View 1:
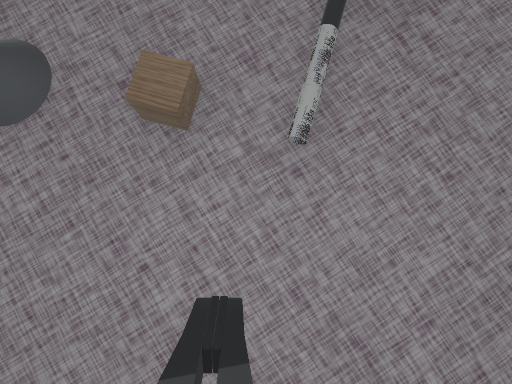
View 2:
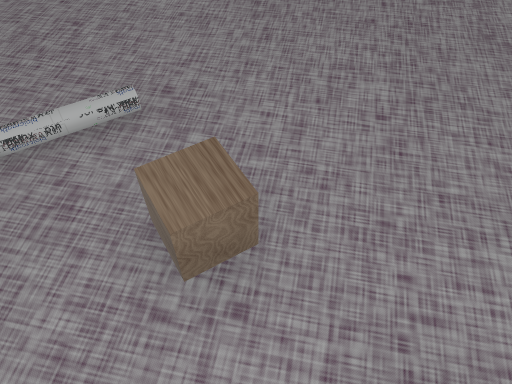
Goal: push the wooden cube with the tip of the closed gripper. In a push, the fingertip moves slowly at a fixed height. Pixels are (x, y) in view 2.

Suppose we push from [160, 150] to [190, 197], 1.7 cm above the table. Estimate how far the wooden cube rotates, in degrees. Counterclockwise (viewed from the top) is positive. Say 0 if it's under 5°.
0
